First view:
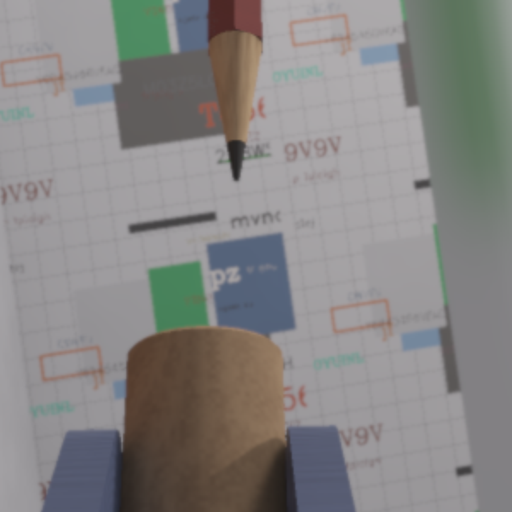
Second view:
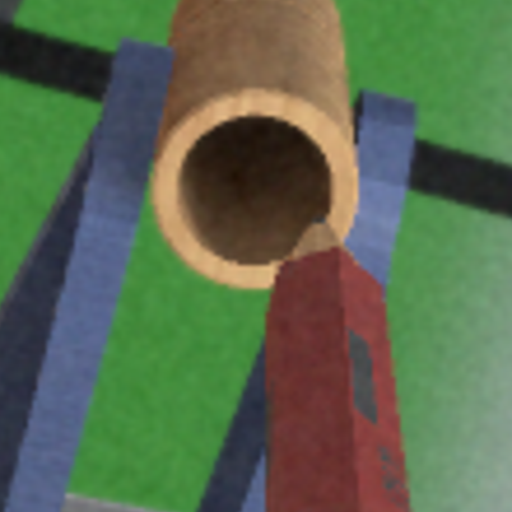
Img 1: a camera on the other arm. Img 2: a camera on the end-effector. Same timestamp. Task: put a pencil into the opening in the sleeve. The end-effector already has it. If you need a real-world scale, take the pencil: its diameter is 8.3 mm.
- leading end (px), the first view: [236, 179]
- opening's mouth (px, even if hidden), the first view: [205, 353]
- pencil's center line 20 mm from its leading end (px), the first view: [235, 45]
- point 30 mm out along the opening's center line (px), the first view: [206, 115]
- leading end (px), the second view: [318, 221]
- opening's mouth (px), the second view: [255, 190]
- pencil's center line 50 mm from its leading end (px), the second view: [333, 460]
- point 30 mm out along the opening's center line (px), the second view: [254, 303]
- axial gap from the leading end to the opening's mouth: 24 mm
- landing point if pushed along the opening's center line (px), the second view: [313, 138]
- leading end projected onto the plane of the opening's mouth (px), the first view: [237, 370]

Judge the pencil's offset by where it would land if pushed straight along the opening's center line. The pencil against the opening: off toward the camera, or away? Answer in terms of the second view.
toward the camera

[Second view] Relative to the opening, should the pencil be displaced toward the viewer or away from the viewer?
Away from the viewer

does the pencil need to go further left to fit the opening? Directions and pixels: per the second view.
yes

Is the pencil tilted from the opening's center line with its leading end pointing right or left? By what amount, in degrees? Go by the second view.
0°

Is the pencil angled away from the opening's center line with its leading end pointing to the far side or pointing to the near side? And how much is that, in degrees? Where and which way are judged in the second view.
0°

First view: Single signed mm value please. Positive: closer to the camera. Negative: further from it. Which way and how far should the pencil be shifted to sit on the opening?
5

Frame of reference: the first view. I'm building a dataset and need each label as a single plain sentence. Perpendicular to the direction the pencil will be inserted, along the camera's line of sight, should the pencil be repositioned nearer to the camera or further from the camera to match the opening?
It should be repositioned nearer to the camera.
